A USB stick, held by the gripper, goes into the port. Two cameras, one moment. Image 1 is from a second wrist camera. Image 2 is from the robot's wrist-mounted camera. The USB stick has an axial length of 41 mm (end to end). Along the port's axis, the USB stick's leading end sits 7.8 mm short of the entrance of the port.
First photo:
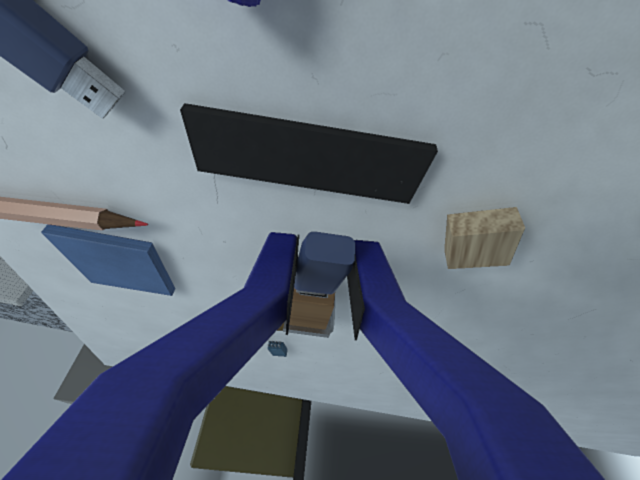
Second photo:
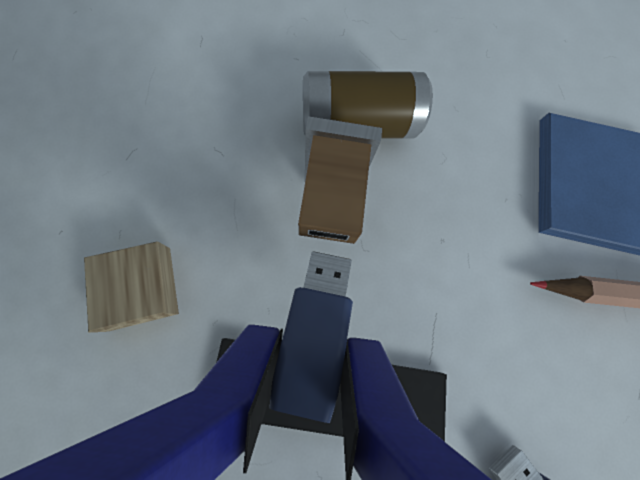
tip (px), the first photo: [310, 288]
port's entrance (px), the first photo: [313, 290]
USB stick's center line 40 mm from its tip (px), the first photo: [329, 249]
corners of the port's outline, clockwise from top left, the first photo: [300, 284], [327, 287], [327, 297], [299, 293]
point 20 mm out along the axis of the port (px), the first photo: [318, 268]
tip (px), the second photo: [331, 257]
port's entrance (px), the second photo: [328, 235]
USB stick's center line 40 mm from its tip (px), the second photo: [300, 407]
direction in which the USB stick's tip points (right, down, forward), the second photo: [0.20, -0.89, 0.41]
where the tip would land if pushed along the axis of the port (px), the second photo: [334, 232]
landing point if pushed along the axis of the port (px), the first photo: [309, 296]
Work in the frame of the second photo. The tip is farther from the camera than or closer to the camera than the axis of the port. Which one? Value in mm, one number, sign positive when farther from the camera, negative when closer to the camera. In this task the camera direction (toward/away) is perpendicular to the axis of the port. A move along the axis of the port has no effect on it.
-3
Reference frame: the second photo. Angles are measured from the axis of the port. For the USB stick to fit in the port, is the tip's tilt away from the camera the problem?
Yes
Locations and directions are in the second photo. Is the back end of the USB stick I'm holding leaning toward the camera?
Yes.
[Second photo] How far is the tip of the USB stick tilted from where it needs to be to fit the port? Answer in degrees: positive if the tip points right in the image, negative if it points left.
+4°
